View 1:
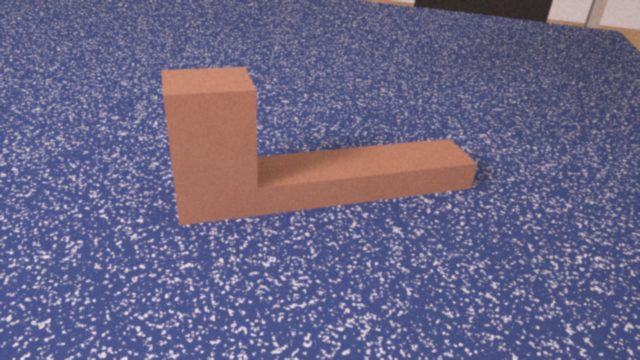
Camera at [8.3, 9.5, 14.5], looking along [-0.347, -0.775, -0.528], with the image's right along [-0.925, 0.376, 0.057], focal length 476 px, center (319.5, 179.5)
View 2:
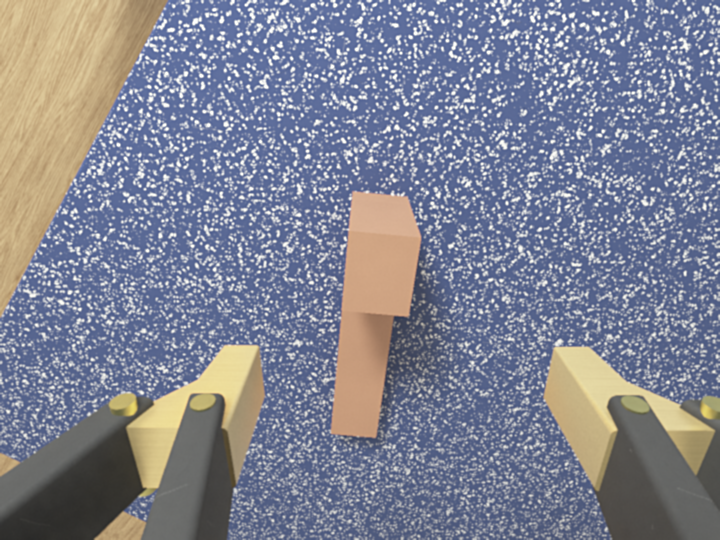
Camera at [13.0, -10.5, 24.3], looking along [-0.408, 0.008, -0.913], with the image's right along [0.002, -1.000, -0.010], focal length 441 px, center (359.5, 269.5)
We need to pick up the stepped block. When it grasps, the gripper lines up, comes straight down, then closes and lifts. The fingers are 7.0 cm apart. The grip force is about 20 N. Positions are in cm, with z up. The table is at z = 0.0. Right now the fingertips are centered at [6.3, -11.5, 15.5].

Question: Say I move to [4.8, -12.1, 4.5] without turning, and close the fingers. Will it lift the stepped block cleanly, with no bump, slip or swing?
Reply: Yes
